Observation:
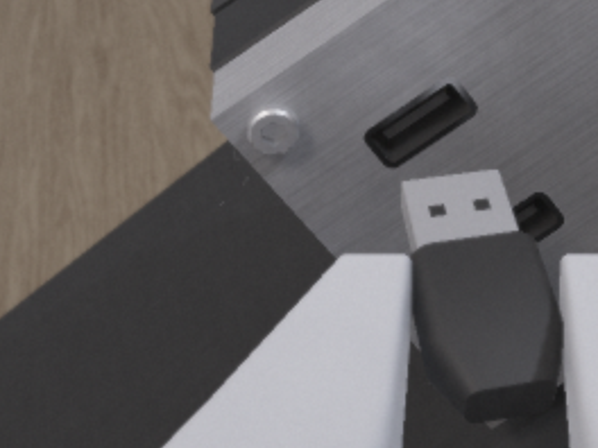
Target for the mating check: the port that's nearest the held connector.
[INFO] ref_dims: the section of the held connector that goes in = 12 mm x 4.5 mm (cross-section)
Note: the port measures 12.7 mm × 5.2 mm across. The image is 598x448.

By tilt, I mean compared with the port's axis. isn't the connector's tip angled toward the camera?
yes

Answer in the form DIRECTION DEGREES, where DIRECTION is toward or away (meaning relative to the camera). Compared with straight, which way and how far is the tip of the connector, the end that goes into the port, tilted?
toward 13

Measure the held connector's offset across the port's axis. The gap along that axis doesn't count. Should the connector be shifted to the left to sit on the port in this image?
Yes

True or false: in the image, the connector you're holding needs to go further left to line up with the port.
True

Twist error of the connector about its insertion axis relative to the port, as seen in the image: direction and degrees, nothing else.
clockwise 33°

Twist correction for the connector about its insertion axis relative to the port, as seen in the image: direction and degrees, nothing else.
counterclockwise 33°

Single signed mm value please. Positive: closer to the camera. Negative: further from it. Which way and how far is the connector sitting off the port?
-3.5

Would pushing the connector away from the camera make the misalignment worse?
Yes
